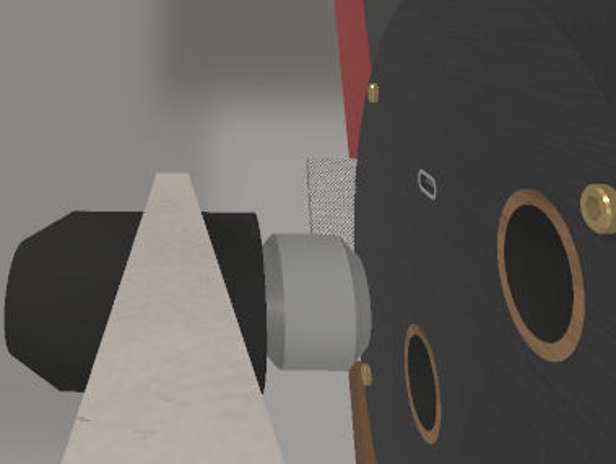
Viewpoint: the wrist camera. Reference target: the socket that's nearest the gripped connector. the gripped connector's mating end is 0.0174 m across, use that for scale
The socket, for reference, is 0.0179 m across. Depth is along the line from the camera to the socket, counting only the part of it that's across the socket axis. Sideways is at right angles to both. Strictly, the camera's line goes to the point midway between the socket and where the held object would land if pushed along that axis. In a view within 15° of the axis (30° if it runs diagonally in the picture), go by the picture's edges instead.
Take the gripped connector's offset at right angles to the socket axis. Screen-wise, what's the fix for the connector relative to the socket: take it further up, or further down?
Take it further up on the screen.

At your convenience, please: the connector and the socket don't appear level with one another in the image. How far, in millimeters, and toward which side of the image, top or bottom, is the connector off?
Toward the bottom, 5 mm

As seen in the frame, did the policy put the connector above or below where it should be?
Below
